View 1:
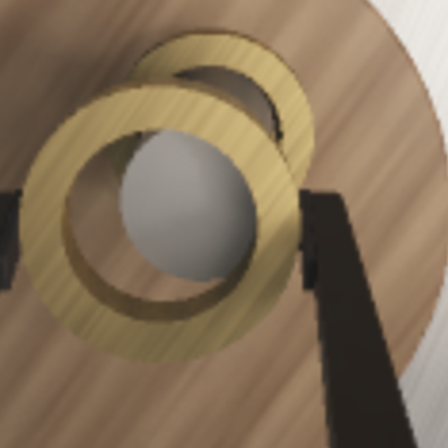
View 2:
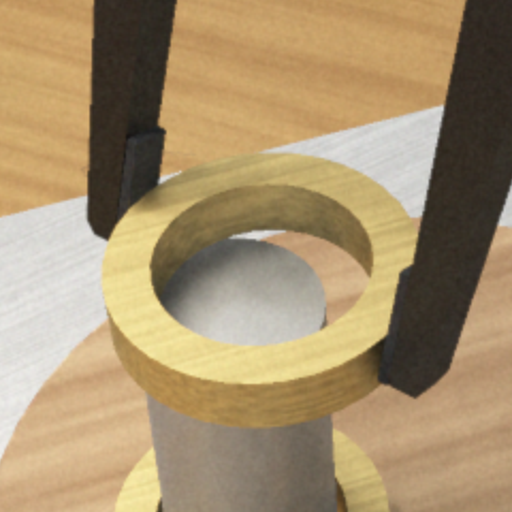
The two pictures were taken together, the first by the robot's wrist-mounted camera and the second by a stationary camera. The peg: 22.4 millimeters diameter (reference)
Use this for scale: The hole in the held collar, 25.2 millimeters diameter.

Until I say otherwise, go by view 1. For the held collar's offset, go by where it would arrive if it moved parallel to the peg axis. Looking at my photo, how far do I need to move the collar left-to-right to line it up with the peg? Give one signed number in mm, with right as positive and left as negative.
+5 mm
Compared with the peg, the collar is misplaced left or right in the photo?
Left
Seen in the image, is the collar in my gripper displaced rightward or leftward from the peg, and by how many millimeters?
Leftward, 5 mm
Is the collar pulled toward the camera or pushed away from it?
pushed
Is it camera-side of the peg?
No.
